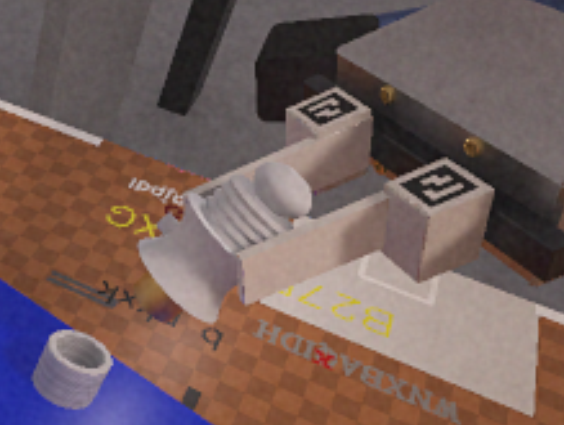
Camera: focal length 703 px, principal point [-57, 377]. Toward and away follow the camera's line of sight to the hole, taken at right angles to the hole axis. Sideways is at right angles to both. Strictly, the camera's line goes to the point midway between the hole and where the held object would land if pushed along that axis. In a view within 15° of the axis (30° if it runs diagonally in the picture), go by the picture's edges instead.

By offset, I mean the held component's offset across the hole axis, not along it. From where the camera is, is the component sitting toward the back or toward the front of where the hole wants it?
back

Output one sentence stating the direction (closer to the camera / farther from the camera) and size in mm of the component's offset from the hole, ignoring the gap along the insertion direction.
The component is 9.1 mm farther from the camera.

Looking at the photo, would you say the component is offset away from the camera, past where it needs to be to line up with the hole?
Yes

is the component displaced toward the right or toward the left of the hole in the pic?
toward the right

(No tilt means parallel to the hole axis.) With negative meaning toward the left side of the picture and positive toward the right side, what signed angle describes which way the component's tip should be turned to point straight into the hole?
+20.1°
